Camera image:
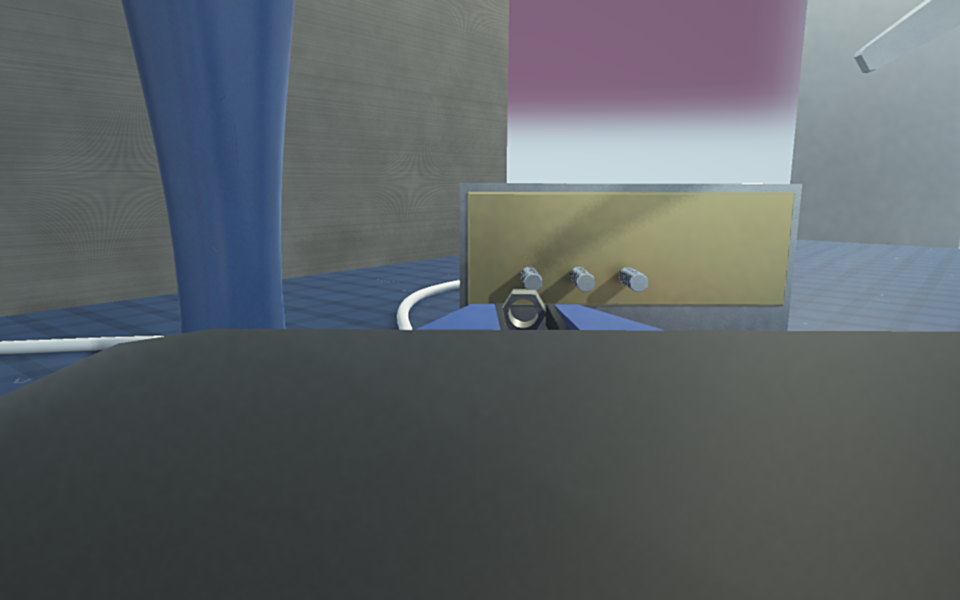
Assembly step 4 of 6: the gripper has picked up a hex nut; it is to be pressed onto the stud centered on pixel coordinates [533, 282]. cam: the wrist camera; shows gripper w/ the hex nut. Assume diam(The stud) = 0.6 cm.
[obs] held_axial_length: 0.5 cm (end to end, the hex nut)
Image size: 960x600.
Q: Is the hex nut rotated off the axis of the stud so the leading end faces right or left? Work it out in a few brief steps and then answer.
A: Leading end at (524, 308)
10 mm back along its center line: (522, 318)
If it were straight, that would be at (527, 316)
The difference has a component of 5.0 px left
At about 4.32 px/mm, that's 5.0 / 4.32 = 1.2 mm
Its tail end leans asin(1.2 / 10) = 7° that way, so its leading end points right
Final answer: Right
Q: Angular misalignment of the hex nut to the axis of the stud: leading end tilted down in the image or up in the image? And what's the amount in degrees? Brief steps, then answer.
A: Leading end at (524, 308)
10 mm back along its center line: (522, 318)
If it were straight, that would be at (527, 316)
The difference has a component of 2.0 px down in the image
At about 4.22 px/mm, that's 2.0 / 4.22 = 0.5 mm
Its tail end leans asin(0.5 / 10) = 3° that way, so its leading end points up in the image
Final answer: Up, 3 degrees
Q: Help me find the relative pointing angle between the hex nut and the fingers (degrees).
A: 7 degrees
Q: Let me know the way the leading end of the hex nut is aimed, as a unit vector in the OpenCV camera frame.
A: [0.12, -0.24, 0.96]
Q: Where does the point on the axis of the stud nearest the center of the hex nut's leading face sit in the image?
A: (548, 310)
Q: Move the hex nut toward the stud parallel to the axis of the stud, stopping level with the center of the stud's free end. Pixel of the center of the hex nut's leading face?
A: (514, 280)
